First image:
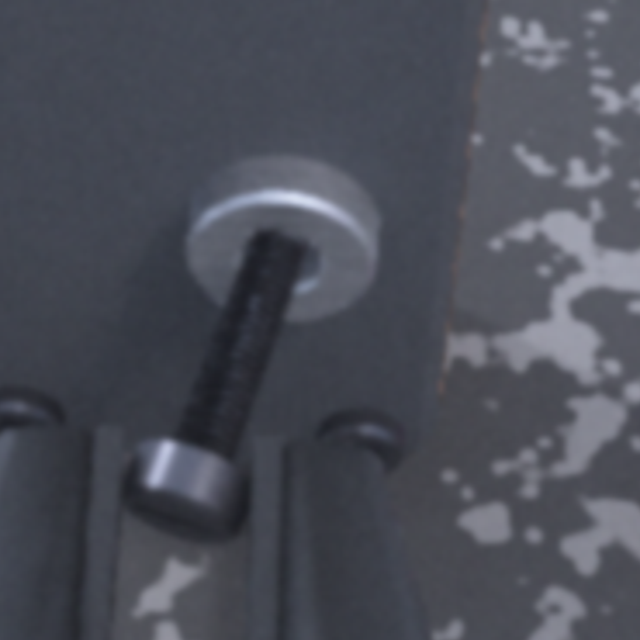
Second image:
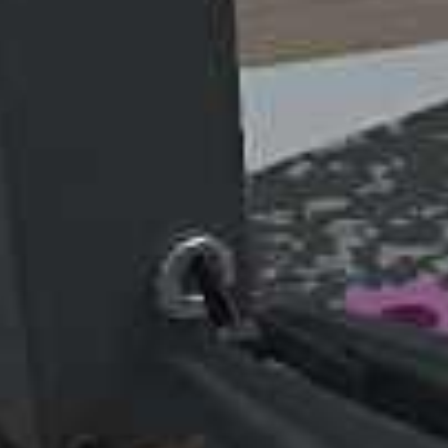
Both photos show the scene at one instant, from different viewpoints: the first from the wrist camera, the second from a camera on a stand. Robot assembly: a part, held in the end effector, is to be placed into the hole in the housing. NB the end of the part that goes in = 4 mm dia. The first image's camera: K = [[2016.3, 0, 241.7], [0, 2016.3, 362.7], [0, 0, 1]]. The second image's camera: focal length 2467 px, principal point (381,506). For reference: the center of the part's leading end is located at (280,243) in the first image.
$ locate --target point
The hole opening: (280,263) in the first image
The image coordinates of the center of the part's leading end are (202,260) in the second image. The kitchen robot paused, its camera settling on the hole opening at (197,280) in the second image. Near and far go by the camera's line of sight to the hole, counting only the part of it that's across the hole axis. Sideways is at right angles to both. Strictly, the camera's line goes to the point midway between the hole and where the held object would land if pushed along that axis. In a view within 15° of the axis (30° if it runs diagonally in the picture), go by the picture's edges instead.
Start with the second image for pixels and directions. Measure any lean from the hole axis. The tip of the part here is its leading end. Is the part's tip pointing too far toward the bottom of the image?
No
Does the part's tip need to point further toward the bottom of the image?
Yes
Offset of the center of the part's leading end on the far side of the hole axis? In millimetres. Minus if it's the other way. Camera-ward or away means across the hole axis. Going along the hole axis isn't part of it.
-2.9
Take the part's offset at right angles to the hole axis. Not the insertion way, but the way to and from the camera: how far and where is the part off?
2.9 mm too close to the camera
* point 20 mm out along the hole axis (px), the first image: (255,516)
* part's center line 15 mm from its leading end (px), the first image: (201,453)
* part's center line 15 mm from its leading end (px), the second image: (233,334)
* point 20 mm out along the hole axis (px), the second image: (273,340)
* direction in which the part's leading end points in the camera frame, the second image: [-0.32, -0.72, 0.62]
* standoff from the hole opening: 1.7 mm
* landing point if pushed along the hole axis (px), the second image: (196,256)
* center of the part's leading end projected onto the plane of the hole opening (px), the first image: (282,223)
